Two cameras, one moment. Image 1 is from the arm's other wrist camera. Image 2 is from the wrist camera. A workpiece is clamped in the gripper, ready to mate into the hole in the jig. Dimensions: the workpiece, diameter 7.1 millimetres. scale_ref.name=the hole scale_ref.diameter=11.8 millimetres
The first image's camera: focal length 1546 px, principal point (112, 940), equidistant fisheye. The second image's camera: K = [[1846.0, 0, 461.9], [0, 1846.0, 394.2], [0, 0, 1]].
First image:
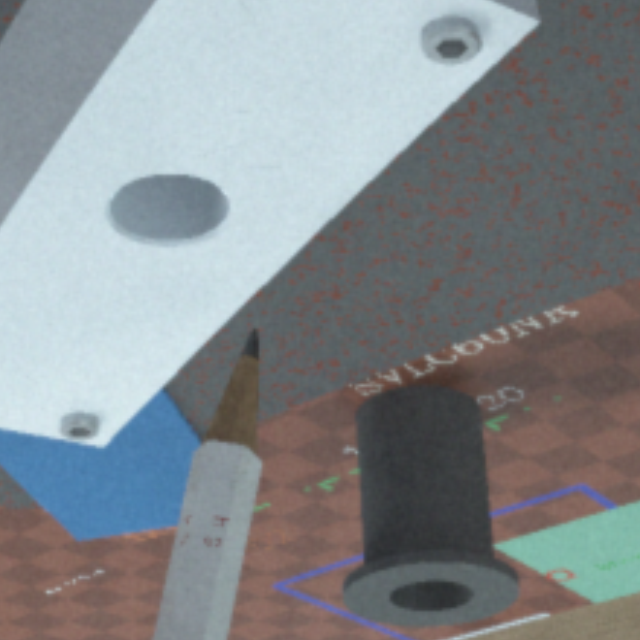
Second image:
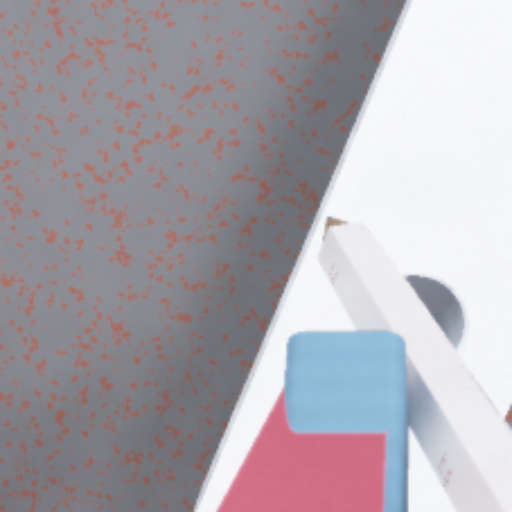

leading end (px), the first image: (254, 330)
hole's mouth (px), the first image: (169, 211)
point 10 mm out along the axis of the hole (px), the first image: (171, 294)
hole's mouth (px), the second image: (414, 324)
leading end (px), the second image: (329, 219)
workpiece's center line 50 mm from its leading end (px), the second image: (409, 347)
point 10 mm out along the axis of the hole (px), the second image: (412, 350)
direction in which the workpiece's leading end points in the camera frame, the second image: [-0.21, -0.31, 0.93]
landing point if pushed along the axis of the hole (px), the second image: (332, 208)
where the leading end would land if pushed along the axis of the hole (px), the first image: (252, 287)
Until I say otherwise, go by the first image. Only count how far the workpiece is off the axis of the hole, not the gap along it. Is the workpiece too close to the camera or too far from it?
Too far
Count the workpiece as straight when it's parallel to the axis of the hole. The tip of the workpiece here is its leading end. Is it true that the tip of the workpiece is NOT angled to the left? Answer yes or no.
yes
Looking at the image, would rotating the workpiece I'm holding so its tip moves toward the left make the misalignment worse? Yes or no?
No
